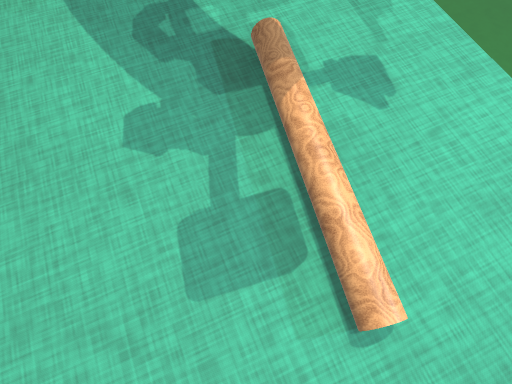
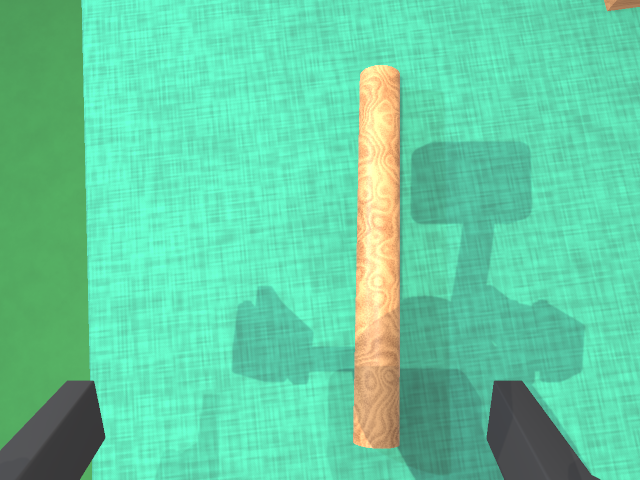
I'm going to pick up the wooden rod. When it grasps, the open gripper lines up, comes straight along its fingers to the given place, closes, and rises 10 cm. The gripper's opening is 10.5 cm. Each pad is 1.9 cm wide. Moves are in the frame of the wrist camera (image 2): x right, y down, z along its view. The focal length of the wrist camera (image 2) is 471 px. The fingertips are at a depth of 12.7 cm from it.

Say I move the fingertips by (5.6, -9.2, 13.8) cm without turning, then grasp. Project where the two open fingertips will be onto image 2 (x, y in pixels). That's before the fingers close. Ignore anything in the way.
(314, 159) and (501, 157)

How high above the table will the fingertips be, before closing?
1.8 cm

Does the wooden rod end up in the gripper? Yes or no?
Yes

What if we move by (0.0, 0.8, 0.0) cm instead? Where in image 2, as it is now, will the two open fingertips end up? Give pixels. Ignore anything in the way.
(100, 439) and (489, 440)

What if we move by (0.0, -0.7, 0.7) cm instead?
(111, 376) and (480, 376)
